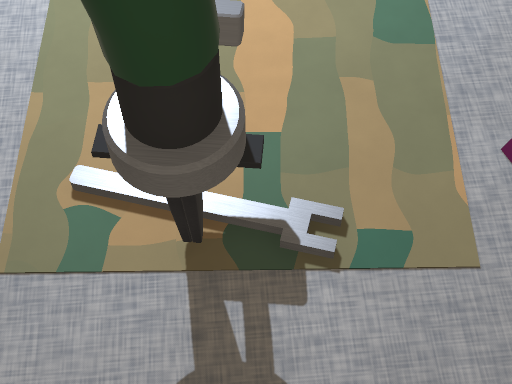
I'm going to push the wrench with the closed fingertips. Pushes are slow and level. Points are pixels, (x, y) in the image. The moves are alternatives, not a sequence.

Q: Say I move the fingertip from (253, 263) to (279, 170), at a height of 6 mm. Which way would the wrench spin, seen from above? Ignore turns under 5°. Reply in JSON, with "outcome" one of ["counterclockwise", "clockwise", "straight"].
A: {"outcome": "counterclockwise"}

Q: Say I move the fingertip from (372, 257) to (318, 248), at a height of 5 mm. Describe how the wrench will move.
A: It slides along with almost no turn.

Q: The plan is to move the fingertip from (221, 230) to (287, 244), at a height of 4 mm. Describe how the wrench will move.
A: It slides along with almost no turn.

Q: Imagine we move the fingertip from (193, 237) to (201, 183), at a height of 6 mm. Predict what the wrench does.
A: It slides, and turns clockwise by about 15° (seen from above).

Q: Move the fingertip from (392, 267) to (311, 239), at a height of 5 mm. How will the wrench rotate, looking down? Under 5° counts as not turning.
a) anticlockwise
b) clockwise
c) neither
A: c

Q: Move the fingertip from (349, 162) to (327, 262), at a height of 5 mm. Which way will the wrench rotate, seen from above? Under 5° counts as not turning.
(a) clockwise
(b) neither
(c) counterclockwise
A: a

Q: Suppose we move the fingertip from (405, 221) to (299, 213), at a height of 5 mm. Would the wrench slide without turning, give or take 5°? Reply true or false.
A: true

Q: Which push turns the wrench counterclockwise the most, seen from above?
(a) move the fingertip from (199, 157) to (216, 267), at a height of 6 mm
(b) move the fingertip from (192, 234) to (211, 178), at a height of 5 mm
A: (a)
